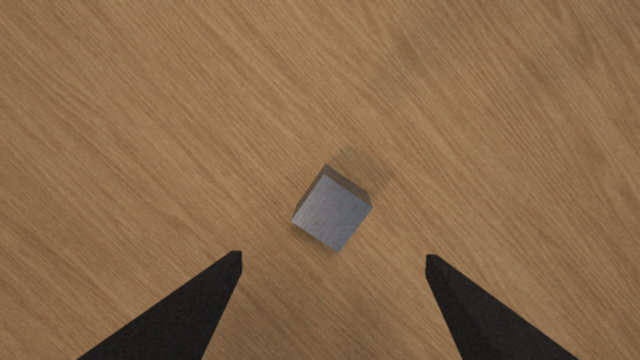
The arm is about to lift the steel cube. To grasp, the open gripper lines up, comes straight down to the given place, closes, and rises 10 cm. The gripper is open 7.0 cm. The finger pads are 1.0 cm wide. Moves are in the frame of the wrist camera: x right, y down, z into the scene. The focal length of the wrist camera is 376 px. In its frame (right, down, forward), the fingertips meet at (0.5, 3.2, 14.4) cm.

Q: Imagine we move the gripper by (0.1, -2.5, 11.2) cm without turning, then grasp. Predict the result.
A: It slips out as the fingers close.

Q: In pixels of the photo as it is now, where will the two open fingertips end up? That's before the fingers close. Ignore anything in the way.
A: (278, 189) and (381, 191)
